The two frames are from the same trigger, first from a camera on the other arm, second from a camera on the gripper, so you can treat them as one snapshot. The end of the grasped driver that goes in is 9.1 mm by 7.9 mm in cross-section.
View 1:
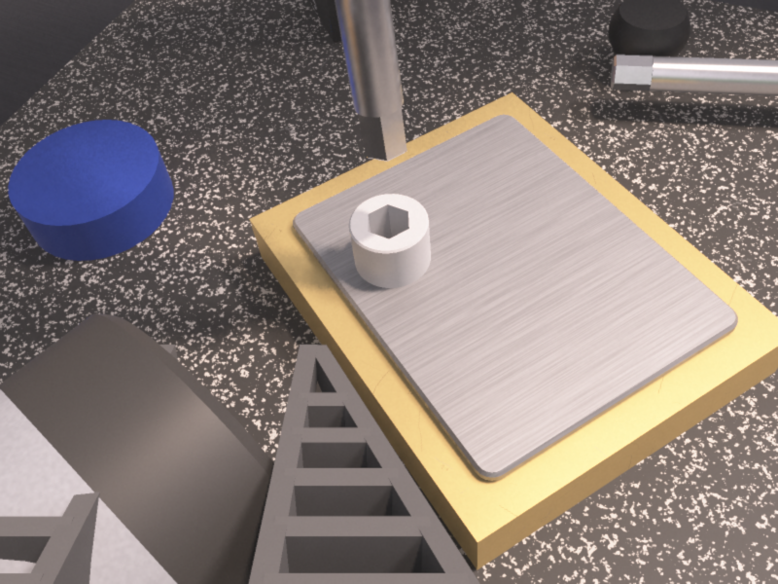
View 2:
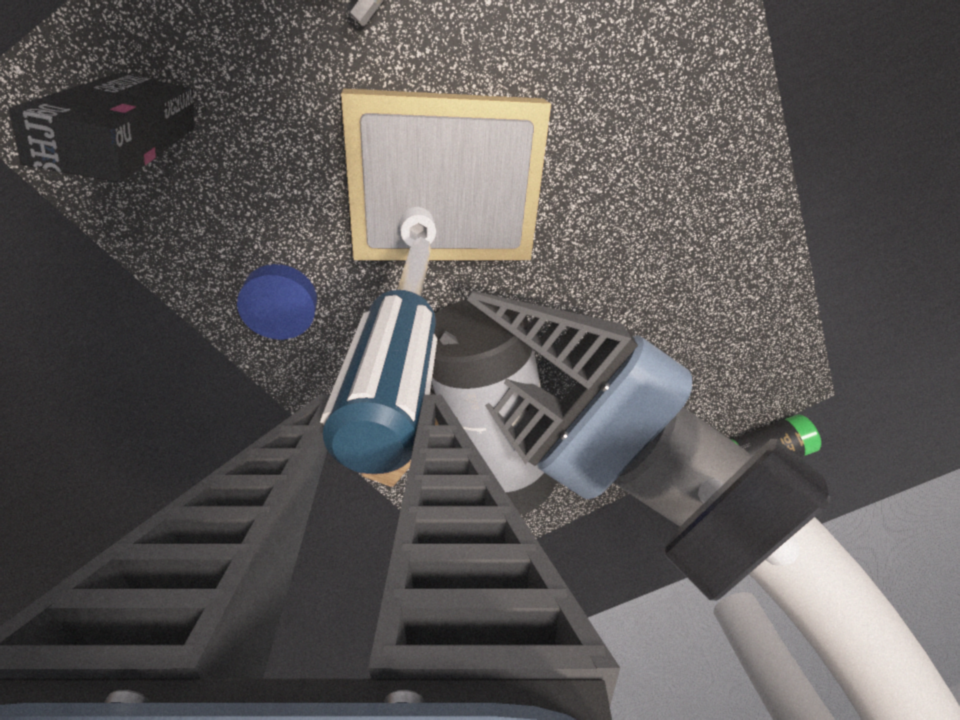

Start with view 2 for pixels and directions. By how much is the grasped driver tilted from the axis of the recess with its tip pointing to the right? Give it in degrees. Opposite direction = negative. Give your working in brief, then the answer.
Tip at (421, 246)
50 mm back along its center line: (408, 293)
If it were straight, that would be at (429, 298)
The difference has a component of 19.7 px to the left
At about 2.69 px/mm, that's 19.7 / 2.69 = 7.3 mm
Its back end leans asin(7.3 / 50) = 8° that way, so its tip points to the right
Final answer: 8

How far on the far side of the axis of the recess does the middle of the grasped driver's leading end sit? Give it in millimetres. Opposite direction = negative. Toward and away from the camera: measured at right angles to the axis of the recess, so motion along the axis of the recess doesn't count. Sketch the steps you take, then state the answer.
View 2: tip at (421, 246), recess at (418, 232)
View 1: tip at (385, 149), recess at (388, 221)
Let g be the gap along the axis, d the offset away from view 2's camera, and s the offset to the right in view 2
s ≈ 0.4 mm
In view 2 it looks 6.1 mm out along the axis: 0.37 g + 0.93 d = 6.1
In view 1 it looks 13.6 mm out along the axis: 0.68 g - 0.42 d - 0.6 s = 13.6
Solving: g = 19.6 mm, d = -1.2 mm
Final answer: -1.2

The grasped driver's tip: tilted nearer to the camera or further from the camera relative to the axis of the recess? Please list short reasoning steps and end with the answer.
Tip at (421, 246)
50 mm back along its center line: (408, 293)
If it were straight, that would be at (429, 298)
The difference has a component of 7.0 px nearer to the camera
At about 2.38 px/mm, that's 7.0 / 2.38 = 2.9 mm
Its back end leans asin(2.9 / 50) = 3° that way, so its tip points further from the camera
Final answer: Further
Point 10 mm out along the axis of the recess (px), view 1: (384, 187)
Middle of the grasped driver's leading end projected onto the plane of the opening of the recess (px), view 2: (419, 230)
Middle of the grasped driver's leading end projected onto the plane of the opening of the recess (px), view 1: (393, 219)
